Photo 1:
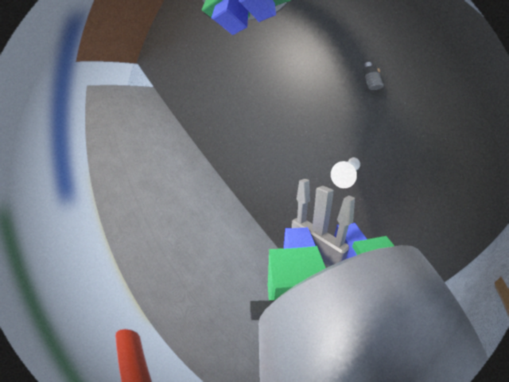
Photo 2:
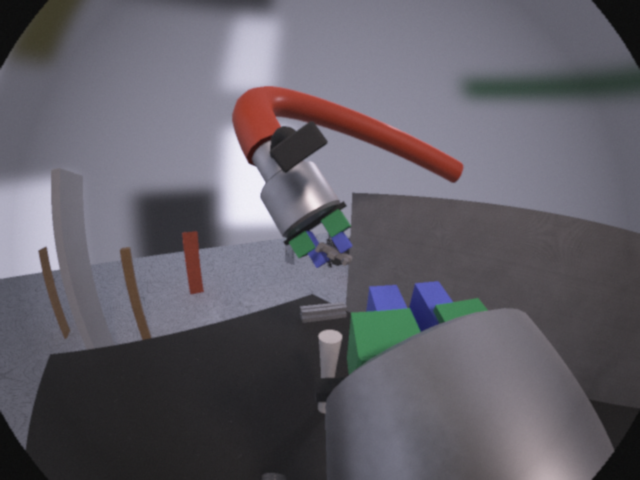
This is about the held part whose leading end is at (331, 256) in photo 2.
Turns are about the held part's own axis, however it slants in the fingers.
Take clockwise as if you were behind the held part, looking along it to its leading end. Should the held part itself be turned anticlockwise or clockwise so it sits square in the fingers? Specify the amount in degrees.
Anticlockwise, 31 deg
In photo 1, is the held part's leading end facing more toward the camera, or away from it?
Toward
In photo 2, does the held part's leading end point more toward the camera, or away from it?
Toward
